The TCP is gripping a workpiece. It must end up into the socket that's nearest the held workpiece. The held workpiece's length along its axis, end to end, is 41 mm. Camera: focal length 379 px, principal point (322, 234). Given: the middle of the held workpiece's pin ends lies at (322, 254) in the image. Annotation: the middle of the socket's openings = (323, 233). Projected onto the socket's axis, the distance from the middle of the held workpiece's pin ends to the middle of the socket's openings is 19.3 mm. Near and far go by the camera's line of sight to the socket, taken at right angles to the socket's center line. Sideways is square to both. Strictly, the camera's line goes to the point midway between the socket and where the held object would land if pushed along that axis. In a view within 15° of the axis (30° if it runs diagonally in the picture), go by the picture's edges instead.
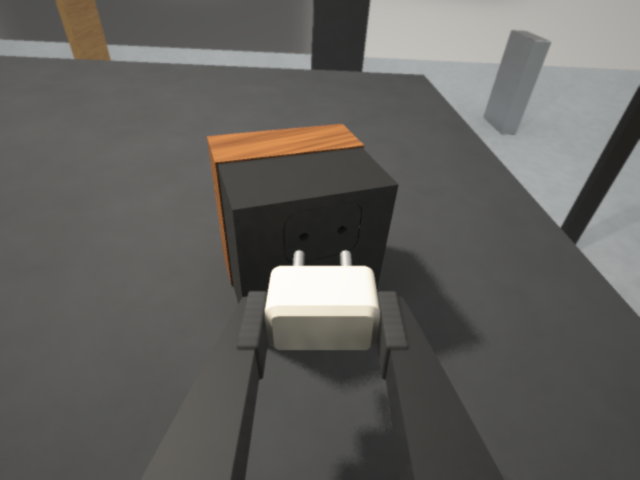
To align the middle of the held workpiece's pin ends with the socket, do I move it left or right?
Right
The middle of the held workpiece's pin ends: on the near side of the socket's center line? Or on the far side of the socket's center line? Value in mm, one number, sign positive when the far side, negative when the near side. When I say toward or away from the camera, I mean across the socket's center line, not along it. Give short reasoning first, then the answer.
Tip at (322, 254), socket at (323, 233)
Gap along the axis ≈ 19.3 mm
Pushed straight in, it lands at (307, 226)
Its miss has a component of 13.7 px to the near side
Scale that way ≈ 1.61 px/mm
Offset = 13.7 / 1.61 = 8.5 mm
Final answer: -8.5
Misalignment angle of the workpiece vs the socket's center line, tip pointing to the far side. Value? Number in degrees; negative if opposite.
11
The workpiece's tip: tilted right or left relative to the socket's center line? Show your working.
Tip at (322, 254)
30 mm back along its center line: (322, 308)
If it were straight, that would be at (351, 307)
The difference has a component of 25.6 px left
At about 2.84 px/mm, that's 25.6 / 2.84 = 9.0 mm
Its rear end leans asin(9.0 / 30) = 17° that way, so its tip points right
Final answer: Right
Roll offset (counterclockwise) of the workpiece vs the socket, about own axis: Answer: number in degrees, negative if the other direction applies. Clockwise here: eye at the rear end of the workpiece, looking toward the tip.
3
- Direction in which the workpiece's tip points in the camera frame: [0.00, -0.59, 0.81]
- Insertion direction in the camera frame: [-0.35, -0.59, 0.73]
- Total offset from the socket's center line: 9.7 mm
